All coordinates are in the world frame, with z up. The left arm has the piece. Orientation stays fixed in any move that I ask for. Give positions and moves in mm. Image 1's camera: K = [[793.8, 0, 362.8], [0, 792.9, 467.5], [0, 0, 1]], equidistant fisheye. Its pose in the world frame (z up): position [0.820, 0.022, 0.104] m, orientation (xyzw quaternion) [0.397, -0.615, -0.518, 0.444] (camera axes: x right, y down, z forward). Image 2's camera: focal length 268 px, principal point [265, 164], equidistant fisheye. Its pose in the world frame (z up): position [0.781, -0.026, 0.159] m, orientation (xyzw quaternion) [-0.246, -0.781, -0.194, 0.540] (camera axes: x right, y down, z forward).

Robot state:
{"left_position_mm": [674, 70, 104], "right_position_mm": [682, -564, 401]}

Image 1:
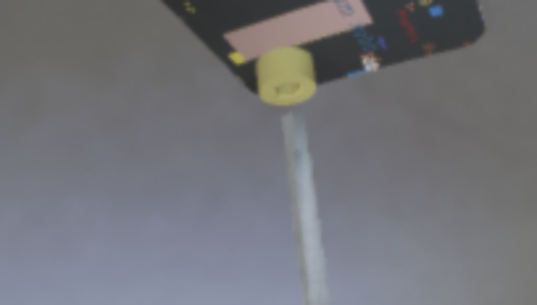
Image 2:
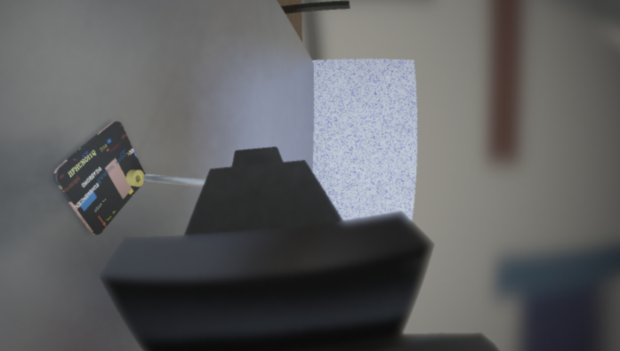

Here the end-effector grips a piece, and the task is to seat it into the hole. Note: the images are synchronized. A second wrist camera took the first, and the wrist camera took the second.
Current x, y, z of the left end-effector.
[674, 70, 104]
